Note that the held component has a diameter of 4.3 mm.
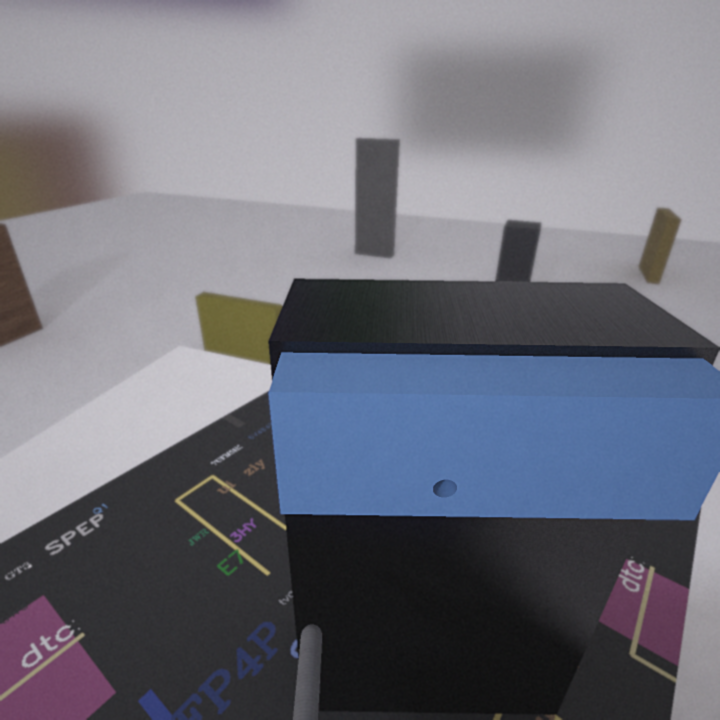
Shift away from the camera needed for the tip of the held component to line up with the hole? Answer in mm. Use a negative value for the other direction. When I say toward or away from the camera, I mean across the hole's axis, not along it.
-29.7
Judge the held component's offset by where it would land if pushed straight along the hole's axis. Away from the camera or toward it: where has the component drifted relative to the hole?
Away from it
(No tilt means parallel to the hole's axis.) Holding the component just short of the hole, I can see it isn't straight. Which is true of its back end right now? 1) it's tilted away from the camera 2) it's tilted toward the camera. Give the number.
2
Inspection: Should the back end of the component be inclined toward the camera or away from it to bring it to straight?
The back end should be inclined 8° away from the camera.
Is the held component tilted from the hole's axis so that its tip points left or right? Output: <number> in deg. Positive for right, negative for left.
-2
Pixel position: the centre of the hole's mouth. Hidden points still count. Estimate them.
(444, 488)
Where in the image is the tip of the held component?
(312, 627)
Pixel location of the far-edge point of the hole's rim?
(444, 497)
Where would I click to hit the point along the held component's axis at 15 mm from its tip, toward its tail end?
(306, 703)
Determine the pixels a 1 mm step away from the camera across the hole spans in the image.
3.8
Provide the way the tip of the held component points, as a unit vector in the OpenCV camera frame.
[-0.03, -0.36, 0.93]
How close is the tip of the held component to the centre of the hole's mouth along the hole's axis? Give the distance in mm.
9.2 mm
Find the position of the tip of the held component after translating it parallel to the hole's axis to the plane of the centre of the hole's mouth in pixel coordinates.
(316, 587)
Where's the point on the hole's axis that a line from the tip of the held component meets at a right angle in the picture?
(452, 526)
